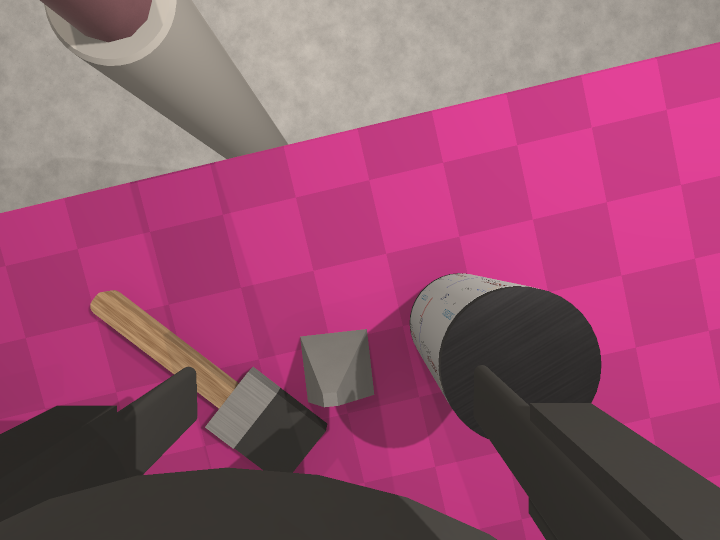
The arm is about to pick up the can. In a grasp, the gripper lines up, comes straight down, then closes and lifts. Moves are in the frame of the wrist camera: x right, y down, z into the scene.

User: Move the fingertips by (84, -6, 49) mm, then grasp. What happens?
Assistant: It's held firmly, and lifts cleanly.

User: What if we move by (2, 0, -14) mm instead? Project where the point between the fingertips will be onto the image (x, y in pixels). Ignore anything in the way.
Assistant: (337, 406)

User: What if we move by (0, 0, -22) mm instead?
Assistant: (331, 415)

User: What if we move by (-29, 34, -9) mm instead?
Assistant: (253, 494)

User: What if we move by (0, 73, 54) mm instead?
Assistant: (342, 497)

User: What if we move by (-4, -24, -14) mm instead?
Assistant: (320, 337)

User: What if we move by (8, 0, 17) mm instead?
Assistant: (356, 382)

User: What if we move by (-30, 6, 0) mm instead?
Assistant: (257, 408)

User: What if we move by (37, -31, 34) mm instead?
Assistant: (417, 305)
